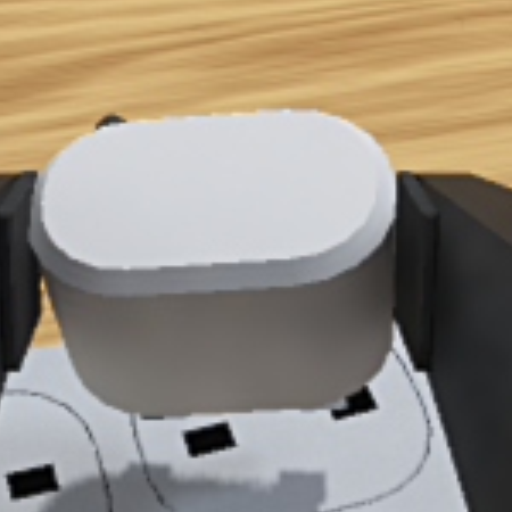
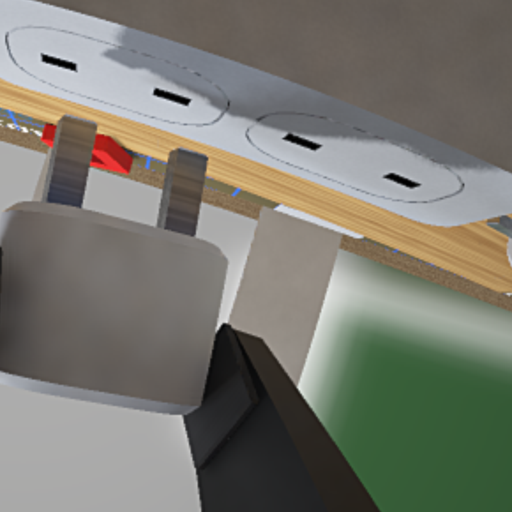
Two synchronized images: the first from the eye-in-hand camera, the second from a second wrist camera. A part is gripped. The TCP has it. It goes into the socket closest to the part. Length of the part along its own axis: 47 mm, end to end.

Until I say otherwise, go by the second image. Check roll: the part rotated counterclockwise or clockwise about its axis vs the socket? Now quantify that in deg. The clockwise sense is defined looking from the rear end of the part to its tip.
17° clockwise

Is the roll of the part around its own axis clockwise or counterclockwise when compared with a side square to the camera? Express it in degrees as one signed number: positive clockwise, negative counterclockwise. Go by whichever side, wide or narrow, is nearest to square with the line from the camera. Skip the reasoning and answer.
19

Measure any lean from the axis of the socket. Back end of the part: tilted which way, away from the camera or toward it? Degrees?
Toward the camera, 2°

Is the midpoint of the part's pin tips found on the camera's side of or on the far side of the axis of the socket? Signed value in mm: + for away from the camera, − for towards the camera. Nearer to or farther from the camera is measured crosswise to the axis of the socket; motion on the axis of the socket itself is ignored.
-2.2

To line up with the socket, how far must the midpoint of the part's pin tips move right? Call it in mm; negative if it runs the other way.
-6.6

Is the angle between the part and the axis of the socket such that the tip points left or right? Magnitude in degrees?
7° left

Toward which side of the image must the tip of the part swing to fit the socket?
Right
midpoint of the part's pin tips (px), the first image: [243, 404]
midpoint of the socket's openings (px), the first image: [281, 420]
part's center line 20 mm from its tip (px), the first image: [230, 323]
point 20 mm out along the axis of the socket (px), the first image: [286, 338]
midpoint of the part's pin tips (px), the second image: [135, 136]
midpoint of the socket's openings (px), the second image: [115, 79]
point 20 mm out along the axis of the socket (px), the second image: [83, 178]
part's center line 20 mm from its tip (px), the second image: [115, 243]
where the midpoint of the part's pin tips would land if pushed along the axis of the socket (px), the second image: [150, 86]
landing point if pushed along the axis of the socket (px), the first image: [242, 443]
